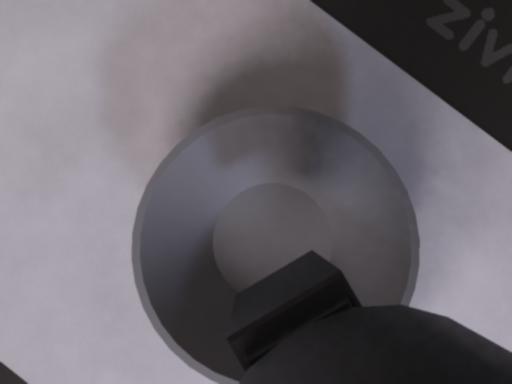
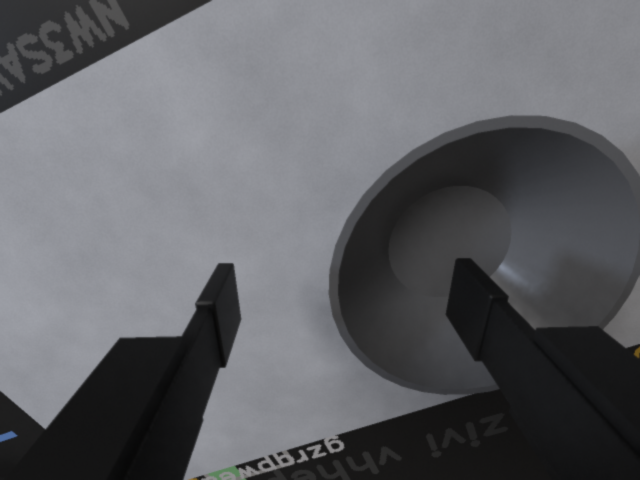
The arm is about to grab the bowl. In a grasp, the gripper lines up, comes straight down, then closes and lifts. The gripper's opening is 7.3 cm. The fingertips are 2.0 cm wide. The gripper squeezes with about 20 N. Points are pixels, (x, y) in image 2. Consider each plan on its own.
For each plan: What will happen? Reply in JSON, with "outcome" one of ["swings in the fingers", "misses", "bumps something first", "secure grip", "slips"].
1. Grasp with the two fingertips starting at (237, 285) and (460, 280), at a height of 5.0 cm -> {"outcome": "misses"}
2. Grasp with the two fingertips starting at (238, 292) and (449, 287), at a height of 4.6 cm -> {"outcome": "misses"}
